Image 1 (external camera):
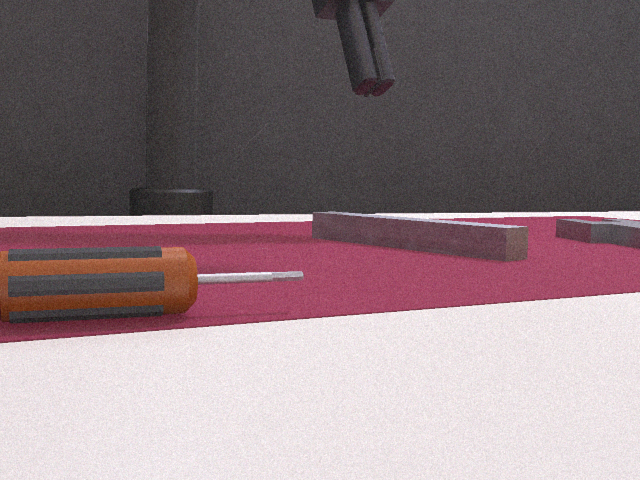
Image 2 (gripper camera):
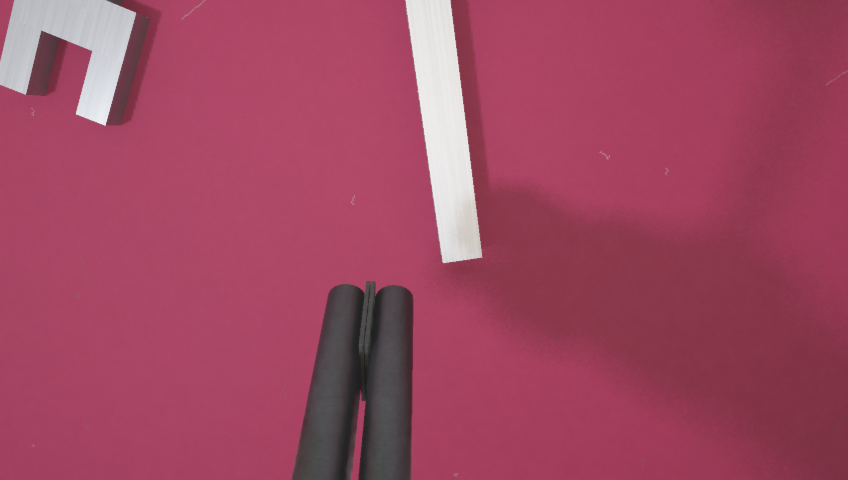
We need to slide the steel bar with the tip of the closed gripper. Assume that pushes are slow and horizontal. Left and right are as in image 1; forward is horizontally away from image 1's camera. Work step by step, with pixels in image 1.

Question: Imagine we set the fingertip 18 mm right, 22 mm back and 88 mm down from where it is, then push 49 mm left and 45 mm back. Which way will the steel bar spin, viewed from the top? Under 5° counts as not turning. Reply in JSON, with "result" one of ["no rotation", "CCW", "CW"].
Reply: Center of mass: (407, 233)
Path: (403, 229) to (325, 234)
Looking along the push, its line passes 33 mm right of the center of mass.
Pushing on the right turns it counterclockwise.
Answer: {"result": "CCW"}
